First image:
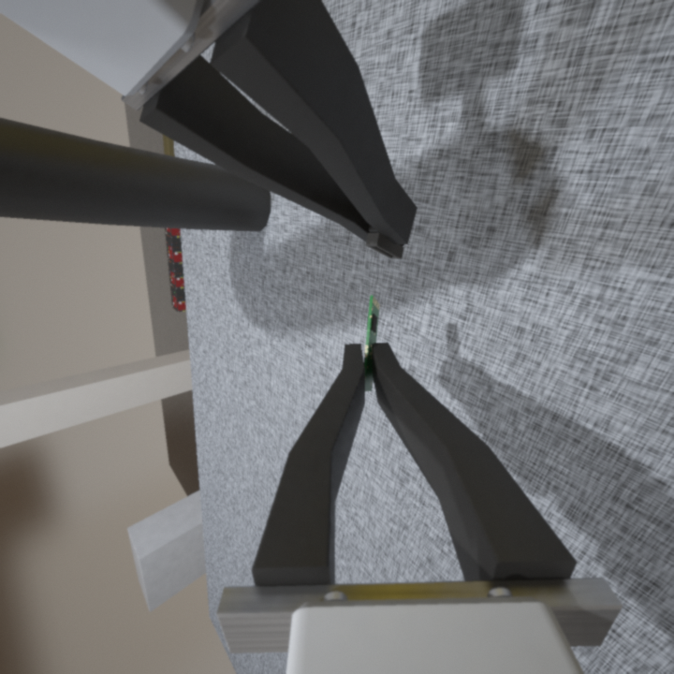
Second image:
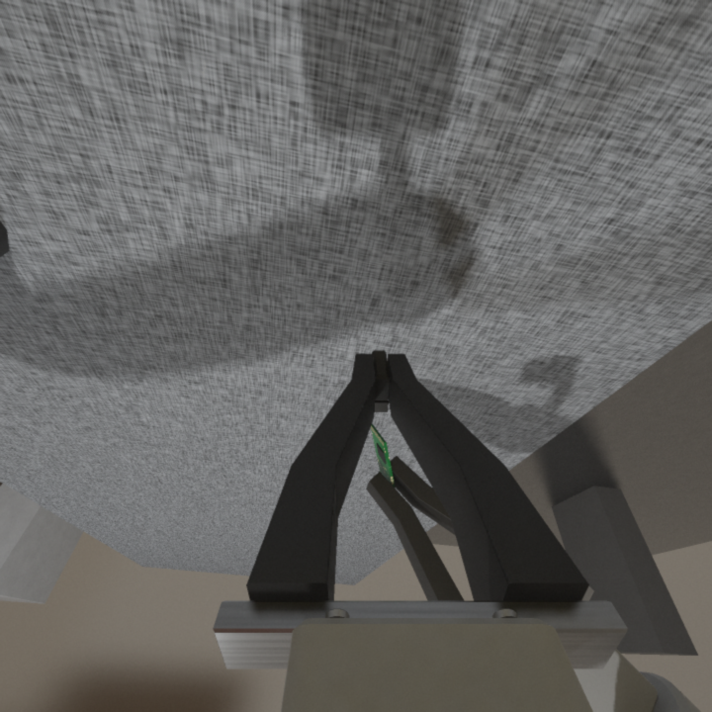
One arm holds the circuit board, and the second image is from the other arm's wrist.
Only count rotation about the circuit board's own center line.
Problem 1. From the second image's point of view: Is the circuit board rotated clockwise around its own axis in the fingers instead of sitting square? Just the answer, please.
yes
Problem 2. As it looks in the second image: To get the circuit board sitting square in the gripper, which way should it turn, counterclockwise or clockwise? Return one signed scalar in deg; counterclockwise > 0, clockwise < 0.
+17
